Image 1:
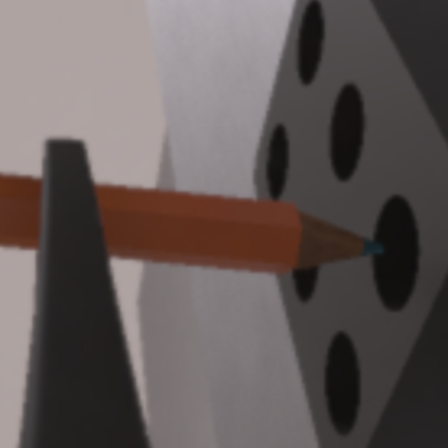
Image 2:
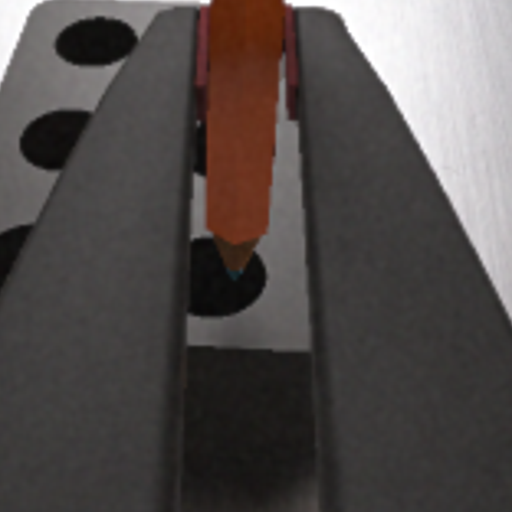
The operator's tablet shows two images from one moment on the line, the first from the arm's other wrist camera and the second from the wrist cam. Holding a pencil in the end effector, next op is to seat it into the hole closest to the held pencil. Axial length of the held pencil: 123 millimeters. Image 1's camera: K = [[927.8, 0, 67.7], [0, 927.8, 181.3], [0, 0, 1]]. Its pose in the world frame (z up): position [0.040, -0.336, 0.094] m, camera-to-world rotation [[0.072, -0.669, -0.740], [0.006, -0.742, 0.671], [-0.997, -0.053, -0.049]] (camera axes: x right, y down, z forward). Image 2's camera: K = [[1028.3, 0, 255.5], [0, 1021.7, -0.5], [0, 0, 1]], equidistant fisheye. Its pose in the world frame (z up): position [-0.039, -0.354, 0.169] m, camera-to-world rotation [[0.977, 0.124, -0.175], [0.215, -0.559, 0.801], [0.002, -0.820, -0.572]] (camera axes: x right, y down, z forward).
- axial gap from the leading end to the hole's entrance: 4.1 mm
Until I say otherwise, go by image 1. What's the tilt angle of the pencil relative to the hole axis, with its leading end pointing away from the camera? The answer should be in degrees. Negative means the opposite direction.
0.6
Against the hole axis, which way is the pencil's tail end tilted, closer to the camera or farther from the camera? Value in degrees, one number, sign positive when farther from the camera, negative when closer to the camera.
-0.6
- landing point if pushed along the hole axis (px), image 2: (235, 293)
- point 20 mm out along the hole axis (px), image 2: (208, 193)
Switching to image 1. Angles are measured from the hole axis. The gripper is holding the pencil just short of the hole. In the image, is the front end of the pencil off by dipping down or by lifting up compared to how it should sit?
down
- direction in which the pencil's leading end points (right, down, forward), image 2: [-0.05, 0.83, 0.55]
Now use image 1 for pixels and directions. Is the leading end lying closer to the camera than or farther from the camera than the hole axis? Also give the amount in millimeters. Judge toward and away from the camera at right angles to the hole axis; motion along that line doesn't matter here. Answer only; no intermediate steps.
closer, 5.4 mm
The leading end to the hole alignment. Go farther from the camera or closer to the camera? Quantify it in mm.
farther, 5.4 mm
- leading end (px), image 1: (381, 248)
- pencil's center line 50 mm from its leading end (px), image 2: (247, 26)
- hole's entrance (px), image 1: (394, 253)
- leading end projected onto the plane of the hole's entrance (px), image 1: (409, 250)
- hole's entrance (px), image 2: (212, 275)
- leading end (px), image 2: (234, 277)
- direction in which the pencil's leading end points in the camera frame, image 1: [0.99, 0.10, 0.06]
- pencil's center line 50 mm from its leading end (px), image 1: (46, 214)
